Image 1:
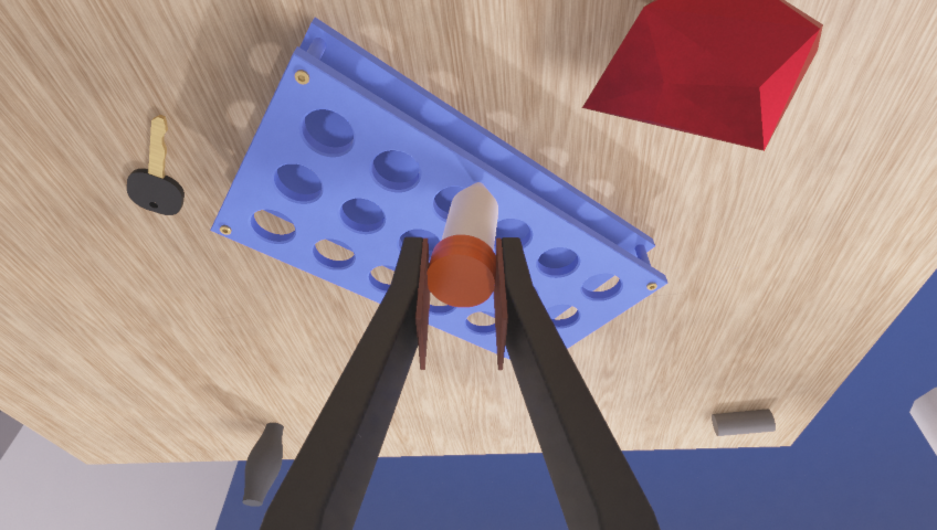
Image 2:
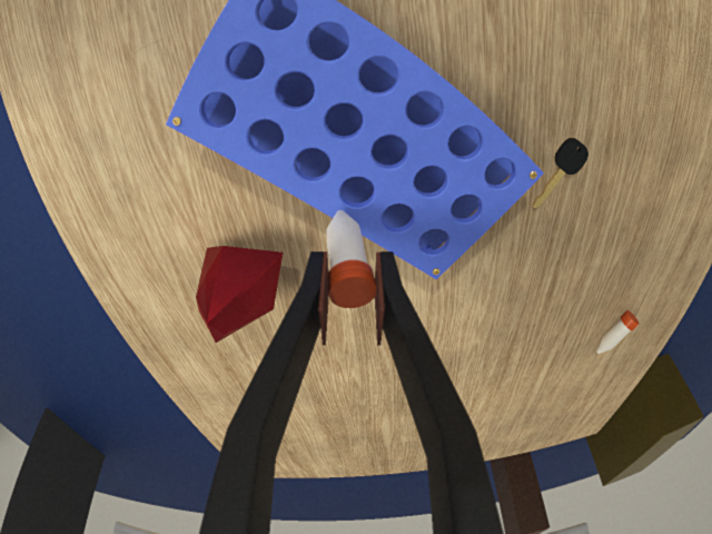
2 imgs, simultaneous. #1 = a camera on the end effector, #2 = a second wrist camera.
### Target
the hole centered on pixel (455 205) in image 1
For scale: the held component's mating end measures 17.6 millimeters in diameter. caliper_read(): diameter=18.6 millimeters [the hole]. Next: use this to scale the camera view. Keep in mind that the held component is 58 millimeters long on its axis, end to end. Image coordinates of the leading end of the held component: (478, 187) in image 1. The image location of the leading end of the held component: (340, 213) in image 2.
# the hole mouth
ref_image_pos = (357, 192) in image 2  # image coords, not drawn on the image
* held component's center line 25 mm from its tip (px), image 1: (471, 222)
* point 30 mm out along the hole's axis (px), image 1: (453, 257)
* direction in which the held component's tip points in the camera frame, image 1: [0.12, -0.62, 0.78]
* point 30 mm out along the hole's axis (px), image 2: (359, 221)
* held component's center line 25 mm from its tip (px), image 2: (345, 243)
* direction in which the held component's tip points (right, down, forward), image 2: [-0.13, -0.72, 0.68]
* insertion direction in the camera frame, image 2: [-0.03, -0.63, 0.78]
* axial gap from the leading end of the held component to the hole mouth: 2 mm
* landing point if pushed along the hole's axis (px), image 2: (340, 211)
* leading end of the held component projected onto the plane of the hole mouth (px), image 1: (478, 183)
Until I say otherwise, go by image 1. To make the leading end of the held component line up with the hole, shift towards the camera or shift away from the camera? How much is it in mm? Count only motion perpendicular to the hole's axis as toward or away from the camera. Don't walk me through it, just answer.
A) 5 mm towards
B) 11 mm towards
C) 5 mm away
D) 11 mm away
D
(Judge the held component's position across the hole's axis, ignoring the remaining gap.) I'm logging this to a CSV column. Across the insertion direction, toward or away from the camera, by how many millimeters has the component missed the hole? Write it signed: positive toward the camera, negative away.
11
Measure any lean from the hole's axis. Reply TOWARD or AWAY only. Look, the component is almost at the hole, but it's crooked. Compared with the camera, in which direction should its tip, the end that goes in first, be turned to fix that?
TOWARD
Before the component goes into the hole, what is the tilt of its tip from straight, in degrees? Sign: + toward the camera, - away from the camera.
-7°
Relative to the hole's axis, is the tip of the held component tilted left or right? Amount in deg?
6 degrees right
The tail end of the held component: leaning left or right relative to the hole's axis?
left
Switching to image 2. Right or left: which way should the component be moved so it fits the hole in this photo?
right
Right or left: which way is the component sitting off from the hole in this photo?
left
